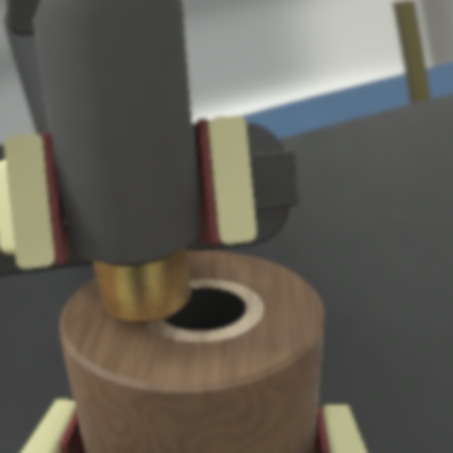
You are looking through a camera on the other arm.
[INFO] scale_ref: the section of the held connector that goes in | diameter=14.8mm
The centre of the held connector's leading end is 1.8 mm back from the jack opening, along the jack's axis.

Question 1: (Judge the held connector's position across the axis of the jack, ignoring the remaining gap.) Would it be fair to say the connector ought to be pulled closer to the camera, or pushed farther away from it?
pushed
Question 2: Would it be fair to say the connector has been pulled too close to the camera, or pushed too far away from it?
pulled
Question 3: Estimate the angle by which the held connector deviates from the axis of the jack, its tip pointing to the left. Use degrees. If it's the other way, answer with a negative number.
-3
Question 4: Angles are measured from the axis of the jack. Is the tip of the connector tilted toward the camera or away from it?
away
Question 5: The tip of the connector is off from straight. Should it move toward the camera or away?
toward
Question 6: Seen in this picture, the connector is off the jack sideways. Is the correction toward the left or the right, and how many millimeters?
Toward the right, 9 mm
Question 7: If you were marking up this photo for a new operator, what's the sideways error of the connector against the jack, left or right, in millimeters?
Left, 9 mm
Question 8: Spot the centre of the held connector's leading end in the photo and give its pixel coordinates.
(148, 306)
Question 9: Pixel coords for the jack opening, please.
(202, 308)
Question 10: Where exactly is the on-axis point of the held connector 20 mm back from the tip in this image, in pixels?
(130, 195)
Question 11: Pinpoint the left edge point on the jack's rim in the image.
(158, 311)
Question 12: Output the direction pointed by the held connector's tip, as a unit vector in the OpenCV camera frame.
[0.05, 0.89, 0.45]
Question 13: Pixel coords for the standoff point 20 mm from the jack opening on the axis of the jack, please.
(198, 197)
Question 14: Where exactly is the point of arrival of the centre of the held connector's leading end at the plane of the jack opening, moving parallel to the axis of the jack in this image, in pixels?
(149, 315)
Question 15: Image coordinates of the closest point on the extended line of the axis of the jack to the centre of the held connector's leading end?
(202, 299)
